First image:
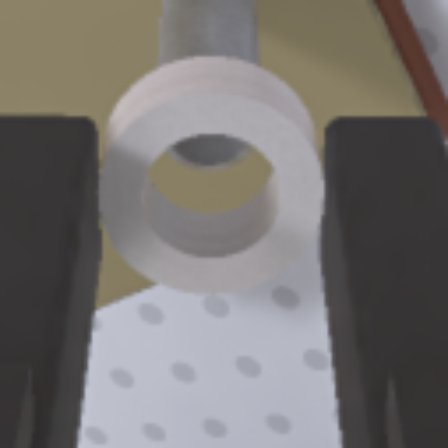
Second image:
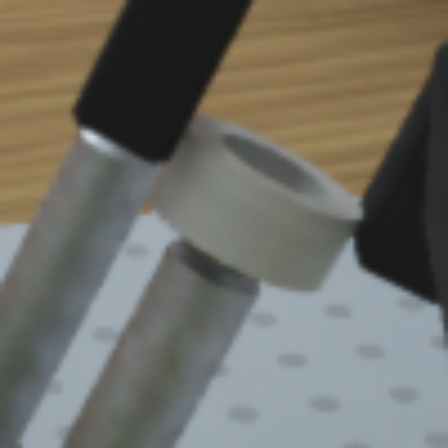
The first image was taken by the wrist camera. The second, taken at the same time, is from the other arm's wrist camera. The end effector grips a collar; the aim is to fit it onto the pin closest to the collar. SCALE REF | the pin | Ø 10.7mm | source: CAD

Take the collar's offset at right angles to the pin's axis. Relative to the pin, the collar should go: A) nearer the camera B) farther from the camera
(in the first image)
A

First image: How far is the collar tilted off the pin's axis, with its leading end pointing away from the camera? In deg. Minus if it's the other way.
1
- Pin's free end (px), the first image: (208,127)
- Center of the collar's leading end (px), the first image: (210,154)
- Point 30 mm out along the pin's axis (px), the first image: (207,289)
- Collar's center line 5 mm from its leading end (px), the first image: (210,178)
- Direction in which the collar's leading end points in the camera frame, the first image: [-0.01, -0.45, 0.89]
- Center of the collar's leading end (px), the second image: (233,240)
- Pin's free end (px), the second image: (220,257)
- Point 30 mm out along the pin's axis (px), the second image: (358,0)
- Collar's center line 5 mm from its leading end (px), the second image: (257,198)
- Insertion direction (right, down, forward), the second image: [-0.45, 0.86, 0.23]
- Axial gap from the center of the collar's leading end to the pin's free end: 3 mm
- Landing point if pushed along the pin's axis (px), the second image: (221,262)
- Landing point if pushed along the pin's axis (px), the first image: (210,142)
